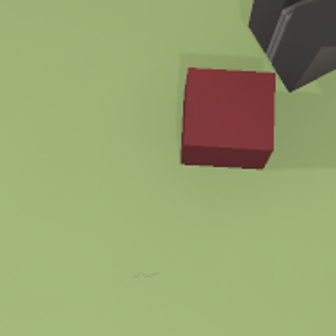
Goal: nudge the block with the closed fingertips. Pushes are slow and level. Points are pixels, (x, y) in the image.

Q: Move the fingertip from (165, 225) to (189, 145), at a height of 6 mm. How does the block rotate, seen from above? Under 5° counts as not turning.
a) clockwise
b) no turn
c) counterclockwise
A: a
